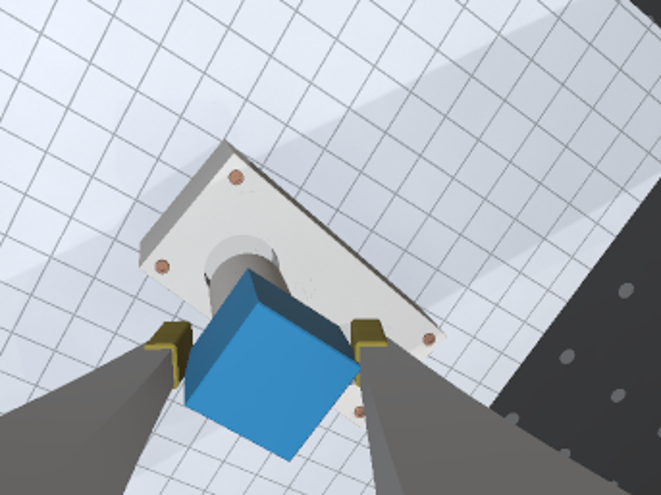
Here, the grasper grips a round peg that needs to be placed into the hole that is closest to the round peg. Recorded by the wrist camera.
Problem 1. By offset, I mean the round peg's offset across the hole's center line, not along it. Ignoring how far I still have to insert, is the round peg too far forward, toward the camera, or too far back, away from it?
It's too far back.
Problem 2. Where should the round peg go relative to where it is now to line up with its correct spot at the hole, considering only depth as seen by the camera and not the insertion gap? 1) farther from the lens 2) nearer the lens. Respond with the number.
2
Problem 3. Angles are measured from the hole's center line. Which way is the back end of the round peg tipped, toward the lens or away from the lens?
Toward the lens
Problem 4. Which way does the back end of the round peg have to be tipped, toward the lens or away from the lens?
Away from the lens
